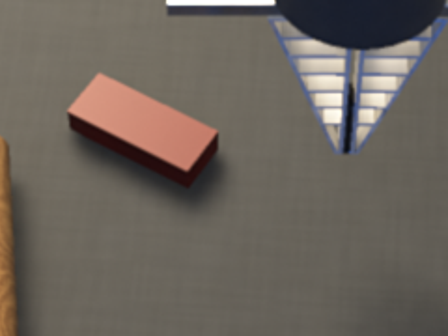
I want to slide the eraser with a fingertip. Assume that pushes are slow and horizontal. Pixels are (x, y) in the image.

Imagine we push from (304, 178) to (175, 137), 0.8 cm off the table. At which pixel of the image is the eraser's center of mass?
(143, 130)

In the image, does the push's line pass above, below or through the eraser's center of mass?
Through it

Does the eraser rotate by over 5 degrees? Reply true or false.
false
